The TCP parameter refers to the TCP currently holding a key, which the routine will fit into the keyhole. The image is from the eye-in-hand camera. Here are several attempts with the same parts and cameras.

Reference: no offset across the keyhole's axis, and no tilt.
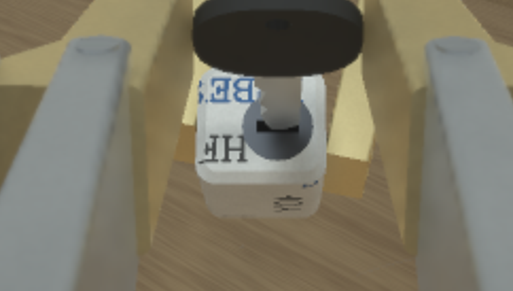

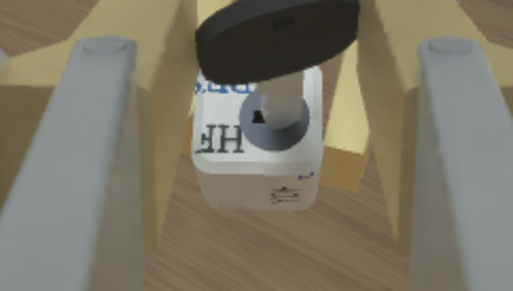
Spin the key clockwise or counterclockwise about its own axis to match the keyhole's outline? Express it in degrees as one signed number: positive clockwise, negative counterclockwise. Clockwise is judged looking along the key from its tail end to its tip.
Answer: +17
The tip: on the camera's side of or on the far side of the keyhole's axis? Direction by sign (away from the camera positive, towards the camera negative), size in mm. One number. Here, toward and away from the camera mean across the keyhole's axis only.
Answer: -1.7
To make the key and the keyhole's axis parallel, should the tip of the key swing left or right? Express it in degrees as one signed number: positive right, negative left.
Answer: 0
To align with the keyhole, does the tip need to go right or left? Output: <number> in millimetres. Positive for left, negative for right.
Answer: +0.8
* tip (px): (278, 123)

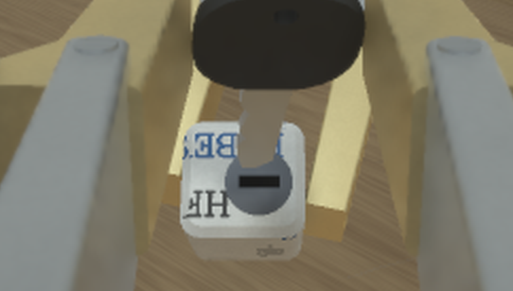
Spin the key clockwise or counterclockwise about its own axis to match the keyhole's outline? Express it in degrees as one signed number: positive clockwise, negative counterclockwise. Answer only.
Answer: +3
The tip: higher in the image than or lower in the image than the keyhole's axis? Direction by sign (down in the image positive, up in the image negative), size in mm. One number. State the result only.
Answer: +0.2
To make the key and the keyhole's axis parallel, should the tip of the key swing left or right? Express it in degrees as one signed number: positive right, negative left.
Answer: +8
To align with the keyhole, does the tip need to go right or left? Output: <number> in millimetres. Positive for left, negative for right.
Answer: -1.7
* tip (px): (248, 162)

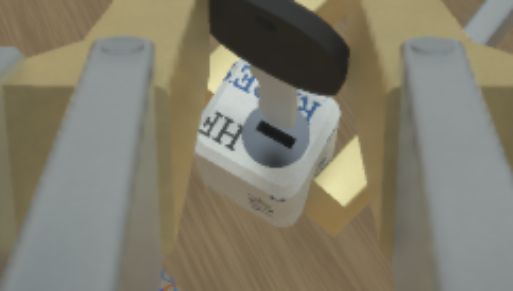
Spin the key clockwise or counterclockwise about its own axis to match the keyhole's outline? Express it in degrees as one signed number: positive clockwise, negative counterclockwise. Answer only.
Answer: 0
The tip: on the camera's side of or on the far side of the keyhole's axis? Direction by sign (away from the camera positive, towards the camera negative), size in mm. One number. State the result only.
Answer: 0.0
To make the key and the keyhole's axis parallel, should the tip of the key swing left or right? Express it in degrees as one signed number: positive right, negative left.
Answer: 0
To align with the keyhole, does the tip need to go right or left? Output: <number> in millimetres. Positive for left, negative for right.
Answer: 0.0
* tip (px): (275, 119)

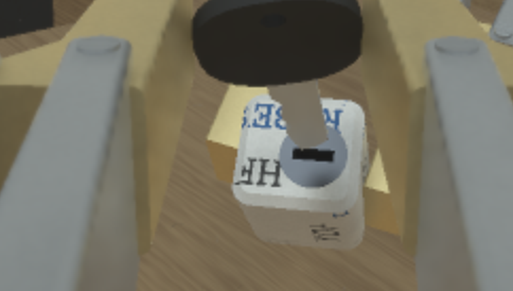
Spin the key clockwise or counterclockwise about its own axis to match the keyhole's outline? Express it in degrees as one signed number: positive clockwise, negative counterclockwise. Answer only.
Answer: +13
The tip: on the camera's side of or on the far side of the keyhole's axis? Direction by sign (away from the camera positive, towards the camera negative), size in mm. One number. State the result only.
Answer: -1.3
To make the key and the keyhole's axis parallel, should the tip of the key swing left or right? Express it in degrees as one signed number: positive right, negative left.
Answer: 0
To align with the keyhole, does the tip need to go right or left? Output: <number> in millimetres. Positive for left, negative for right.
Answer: -0.5
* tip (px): (307, 142)

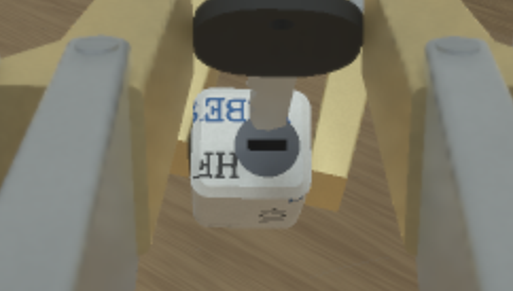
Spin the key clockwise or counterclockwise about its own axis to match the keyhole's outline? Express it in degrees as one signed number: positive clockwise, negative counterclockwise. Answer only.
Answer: 0
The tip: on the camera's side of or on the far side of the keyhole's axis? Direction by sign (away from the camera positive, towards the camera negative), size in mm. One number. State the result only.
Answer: -1.6
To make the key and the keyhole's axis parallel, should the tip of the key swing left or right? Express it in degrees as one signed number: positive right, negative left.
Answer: 0
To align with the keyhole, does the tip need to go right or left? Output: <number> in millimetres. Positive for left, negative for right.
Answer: -1.5
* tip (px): (263, 124)
